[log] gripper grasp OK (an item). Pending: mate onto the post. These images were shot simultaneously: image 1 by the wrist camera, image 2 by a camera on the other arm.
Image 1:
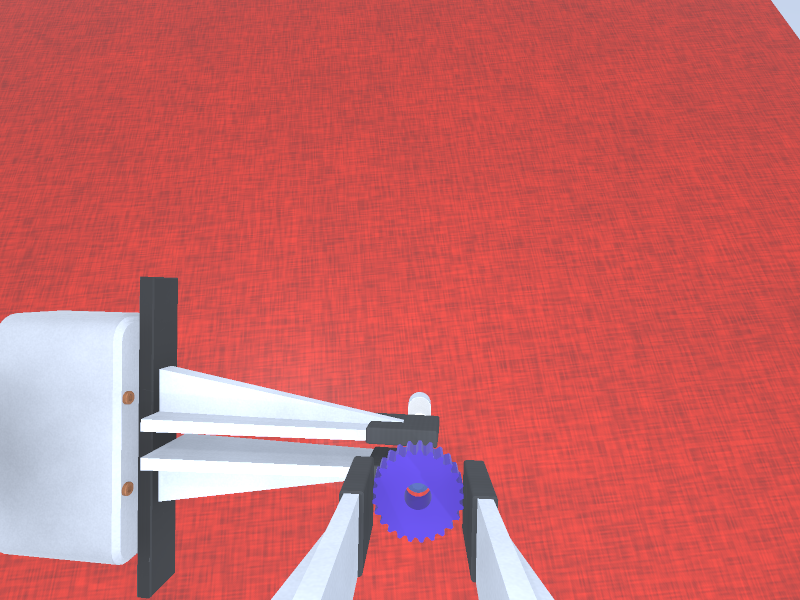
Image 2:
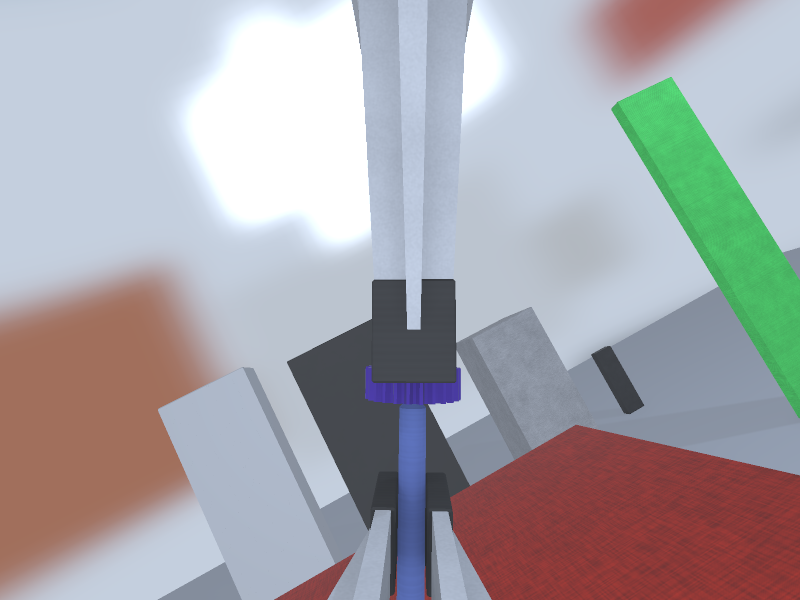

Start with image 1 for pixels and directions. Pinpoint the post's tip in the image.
(418, 483)
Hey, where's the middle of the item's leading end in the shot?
(418, 483)
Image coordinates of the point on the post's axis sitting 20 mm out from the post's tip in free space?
(417, 514)
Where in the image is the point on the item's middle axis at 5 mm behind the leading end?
(417, 490)
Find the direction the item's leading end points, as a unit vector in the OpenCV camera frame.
[0.05, -0.02, 1.00]
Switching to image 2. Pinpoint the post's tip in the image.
(412, 400)
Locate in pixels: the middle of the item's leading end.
(412, 398)
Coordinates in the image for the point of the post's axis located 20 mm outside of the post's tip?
(413, 329)
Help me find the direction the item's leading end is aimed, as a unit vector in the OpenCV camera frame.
[-0.01, 1.00, -0.09]
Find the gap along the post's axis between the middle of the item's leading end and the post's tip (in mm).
0.7
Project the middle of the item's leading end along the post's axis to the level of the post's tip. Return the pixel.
(412, 400)
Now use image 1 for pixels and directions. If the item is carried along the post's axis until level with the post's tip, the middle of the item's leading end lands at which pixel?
(418, 483)
